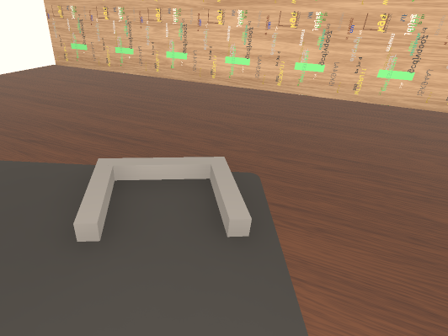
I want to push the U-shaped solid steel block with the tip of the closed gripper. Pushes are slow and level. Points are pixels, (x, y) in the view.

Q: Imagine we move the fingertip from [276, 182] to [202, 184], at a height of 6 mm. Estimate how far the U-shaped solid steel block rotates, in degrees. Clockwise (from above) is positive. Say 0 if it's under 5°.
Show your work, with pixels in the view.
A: In the view, it goes mostly left.
The center of mass is at [163, 184].
The push's line passes through the center of mass.
Pushing left, through the center of mass, slides it with almost no turn.
Answer: 0
